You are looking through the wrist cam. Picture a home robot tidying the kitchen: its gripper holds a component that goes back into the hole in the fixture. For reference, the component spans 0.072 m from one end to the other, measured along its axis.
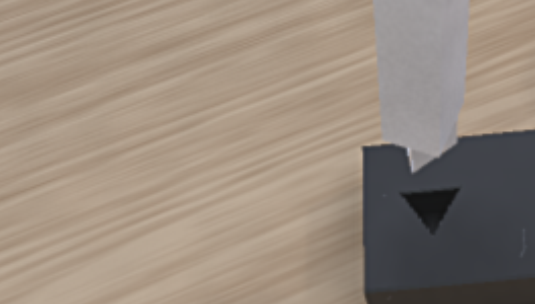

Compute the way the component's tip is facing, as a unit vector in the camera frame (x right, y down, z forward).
[0.00, 0.63, 0.78]

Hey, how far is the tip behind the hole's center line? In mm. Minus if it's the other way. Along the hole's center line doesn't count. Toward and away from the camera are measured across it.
+1.8

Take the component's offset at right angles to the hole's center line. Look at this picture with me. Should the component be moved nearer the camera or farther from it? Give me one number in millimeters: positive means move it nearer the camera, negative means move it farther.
+1.8 mm

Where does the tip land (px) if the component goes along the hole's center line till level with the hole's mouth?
(431, 197)

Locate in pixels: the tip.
(423, 148)

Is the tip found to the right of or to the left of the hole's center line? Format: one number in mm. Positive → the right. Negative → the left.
+0.3

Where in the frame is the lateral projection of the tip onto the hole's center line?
(423, 155)

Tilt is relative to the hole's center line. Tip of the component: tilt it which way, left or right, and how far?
5° to the right

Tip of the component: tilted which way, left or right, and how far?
5° to the left

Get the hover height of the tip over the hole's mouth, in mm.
17.7 mm

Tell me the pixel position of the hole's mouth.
(431, 204)

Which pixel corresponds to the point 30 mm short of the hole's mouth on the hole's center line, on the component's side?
(417, 117)

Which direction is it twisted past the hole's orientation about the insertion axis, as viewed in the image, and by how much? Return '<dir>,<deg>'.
clockwise,23

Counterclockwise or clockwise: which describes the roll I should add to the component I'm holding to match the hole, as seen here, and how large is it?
Counterclockwise, 23°.

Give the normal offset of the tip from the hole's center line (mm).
1.8 mm
